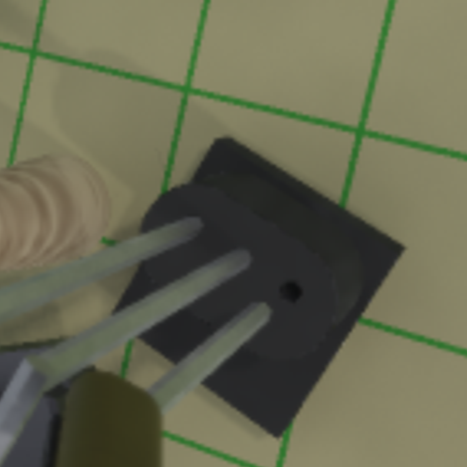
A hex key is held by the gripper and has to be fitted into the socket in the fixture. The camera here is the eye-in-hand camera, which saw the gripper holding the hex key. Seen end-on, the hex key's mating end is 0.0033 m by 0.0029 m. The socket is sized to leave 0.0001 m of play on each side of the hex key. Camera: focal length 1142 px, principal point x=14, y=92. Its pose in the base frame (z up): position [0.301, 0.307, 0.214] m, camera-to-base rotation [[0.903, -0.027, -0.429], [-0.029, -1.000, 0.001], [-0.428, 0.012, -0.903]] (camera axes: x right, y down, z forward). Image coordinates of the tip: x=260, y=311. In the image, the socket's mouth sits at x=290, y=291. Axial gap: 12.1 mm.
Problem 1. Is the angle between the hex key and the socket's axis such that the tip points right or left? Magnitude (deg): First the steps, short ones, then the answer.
Tip at x=260, y=311
30 mm back along its center line: x=199, y=364
If it were straight, that would be at x=203, y=356
The difference has a component of 4.3 px left
At about 7.96 px/mm, that's 4.3 / 7.96 = 0.5 mm
Its tail end leans asin(0.5 / 30) = 1° that way, so its tip points right
So: right, 1°

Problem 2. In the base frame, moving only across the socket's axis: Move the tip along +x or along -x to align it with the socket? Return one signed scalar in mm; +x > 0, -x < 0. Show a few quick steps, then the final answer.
Move right ≈ 1.8 mm, along [1.00, -0.03, 0.00]
Move toward the bottom of the picture ≈ -1.0 mm, along [-0.03, -1.00, 0.00]
x: 1.8 × 1.0 + -1.0 × -0.03 = 1.8 mm
So: 1.8

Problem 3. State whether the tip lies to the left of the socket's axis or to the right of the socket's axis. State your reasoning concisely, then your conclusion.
Tip at x=260, y=311, socket at x=290, y=291
Gap along the axis ≈ 12.1 mm
Pushed straight in, it lands at x=278, y=297
Its miss has a component of 11.9 px left
Scale that way ≈ 6.47 px/mm
Offset = 11.9 / 6.47 = 1.8 mm
So: left

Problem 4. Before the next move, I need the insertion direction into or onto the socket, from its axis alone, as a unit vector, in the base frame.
[0.00, 0.00, -1.00]

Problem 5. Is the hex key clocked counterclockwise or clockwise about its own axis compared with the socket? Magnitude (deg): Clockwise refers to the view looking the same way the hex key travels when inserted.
Hard to tell from this view: probably between 12° clockwise and 25° counterclockwise. A closer look or another angle would help.

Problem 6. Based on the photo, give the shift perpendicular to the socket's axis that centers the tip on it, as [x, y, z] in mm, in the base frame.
[1.9, 0.9, 0.0]

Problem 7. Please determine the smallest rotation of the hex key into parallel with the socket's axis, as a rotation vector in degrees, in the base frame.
[-2, 1, 0]

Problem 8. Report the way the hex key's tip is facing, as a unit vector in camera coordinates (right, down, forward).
[0.44, -0.04, 0.89]

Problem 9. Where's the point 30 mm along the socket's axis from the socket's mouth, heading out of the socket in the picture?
x=242, y=330
